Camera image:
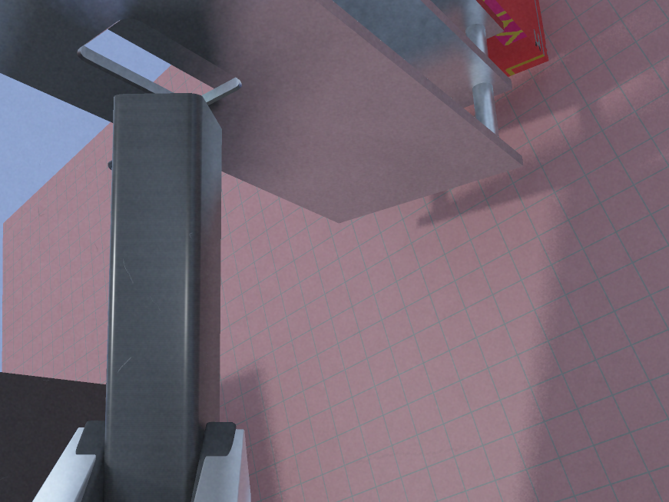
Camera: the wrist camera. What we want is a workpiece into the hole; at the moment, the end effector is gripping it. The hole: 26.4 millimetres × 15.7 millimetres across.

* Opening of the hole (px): (162, 70)
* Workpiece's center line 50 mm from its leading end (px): (168, 386)
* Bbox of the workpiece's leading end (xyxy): [110, 92, 223, 132]
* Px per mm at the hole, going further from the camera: 3.1
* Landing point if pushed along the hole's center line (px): (174, 88)
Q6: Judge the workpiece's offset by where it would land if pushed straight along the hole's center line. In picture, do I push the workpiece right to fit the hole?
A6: No
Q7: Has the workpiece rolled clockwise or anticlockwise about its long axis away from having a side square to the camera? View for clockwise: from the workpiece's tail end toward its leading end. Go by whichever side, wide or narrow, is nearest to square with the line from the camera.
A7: Anticlockwise
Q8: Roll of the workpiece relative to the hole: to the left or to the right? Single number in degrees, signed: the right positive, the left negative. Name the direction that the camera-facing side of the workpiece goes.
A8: 38
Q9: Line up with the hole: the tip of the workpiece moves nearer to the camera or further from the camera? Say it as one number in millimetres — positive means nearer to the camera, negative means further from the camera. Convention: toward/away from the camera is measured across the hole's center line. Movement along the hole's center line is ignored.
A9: 6
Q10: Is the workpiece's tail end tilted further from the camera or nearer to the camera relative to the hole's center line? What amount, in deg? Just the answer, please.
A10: Further, 14 degrees
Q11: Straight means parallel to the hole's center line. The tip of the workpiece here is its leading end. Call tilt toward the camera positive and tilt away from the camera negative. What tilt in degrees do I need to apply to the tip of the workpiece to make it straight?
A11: -14°
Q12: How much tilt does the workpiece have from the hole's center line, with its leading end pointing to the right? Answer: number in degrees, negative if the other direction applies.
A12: -3
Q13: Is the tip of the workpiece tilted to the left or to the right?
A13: The tip is tilted to the left.
